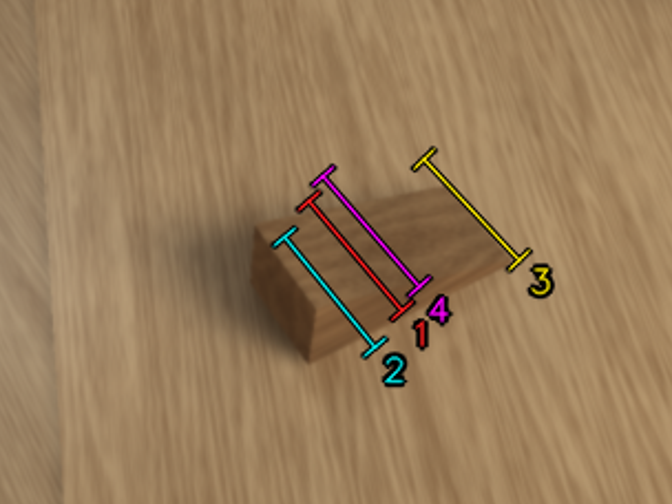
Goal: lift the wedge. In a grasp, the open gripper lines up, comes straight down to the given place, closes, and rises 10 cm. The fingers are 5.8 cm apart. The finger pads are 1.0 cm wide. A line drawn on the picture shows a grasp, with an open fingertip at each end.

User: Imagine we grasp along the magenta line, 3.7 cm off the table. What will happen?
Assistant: The fingers miss it, and close on air.
